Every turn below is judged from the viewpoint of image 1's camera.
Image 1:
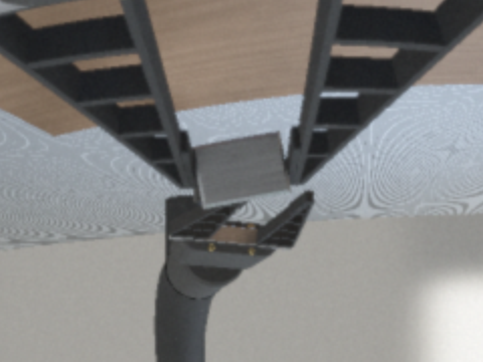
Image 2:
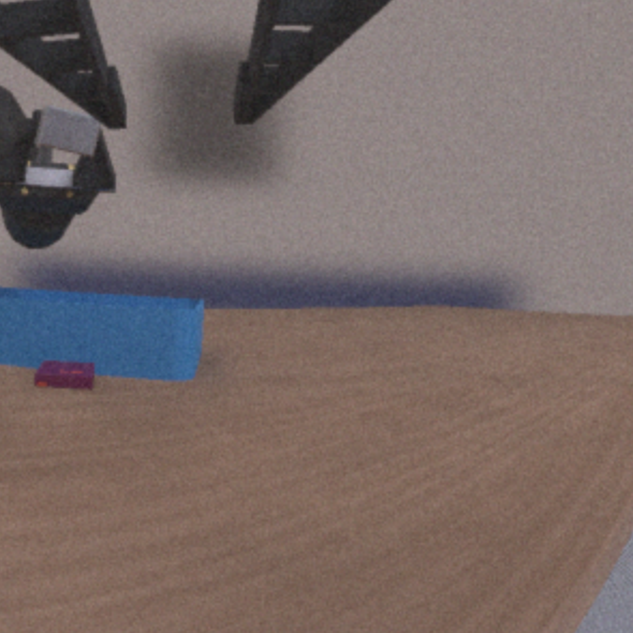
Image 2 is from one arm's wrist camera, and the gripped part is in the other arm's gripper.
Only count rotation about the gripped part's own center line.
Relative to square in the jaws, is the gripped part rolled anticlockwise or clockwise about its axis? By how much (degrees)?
anticlockwise, 8.4°
